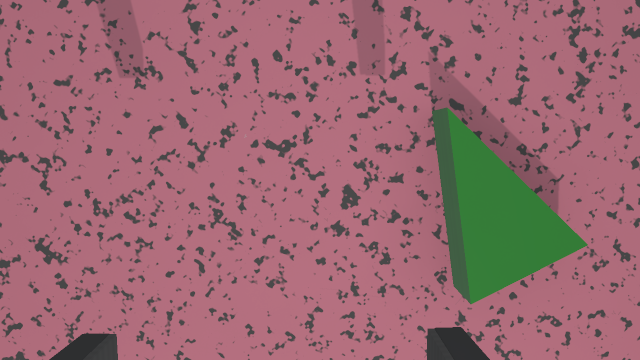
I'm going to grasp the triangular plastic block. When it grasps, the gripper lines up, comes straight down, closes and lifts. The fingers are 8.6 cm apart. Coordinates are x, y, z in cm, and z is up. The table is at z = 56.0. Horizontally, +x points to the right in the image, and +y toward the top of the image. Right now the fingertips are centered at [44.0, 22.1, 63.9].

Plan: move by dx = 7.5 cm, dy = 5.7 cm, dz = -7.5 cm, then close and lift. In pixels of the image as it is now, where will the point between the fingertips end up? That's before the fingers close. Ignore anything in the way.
[458, 143]

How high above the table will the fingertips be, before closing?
0.4 cm

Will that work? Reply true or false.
true

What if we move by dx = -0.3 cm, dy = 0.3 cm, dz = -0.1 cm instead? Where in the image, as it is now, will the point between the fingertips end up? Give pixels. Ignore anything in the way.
[263, 338]

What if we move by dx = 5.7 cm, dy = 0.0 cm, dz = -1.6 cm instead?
[458, 324]
